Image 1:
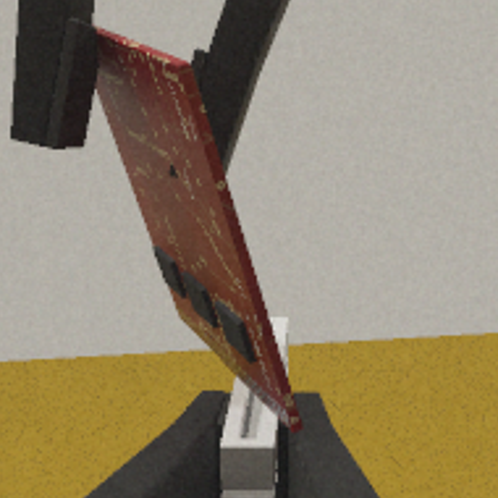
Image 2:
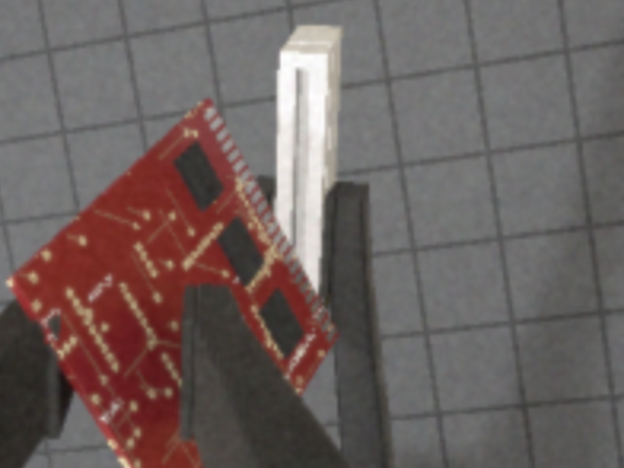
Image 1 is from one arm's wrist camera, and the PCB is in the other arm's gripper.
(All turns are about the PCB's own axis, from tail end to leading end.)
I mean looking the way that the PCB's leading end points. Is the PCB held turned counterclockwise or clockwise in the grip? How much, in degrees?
Counterclockwise, 33 degrees
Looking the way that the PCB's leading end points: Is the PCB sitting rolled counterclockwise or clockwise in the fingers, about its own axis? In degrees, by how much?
Counterclockwise, 33 degrees
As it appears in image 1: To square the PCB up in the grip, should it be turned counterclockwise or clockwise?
Clockwise
